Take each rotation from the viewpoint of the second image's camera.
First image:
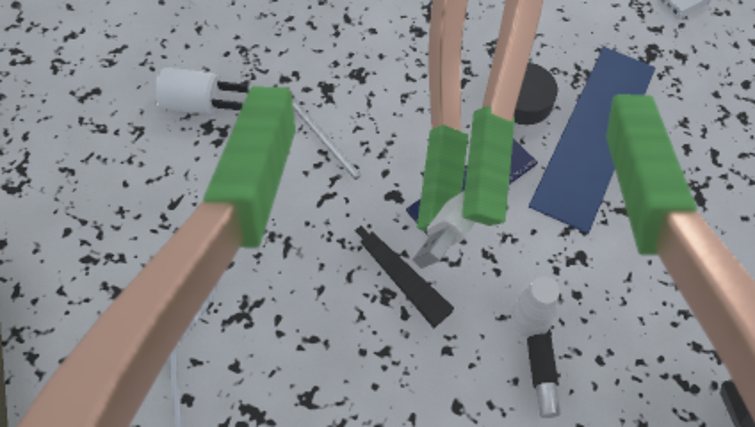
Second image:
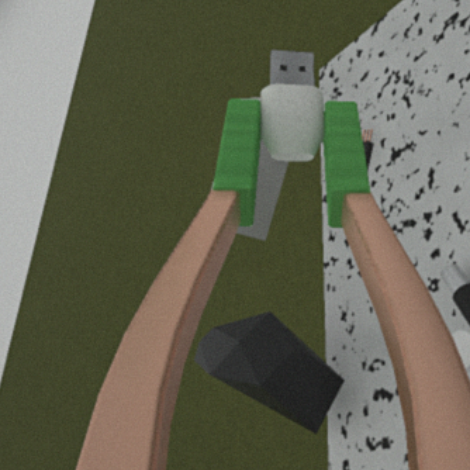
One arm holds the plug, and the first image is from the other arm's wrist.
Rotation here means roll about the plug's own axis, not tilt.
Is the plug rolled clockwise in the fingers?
Yes
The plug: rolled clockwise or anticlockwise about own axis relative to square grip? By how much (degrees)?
Clockwise, 7°
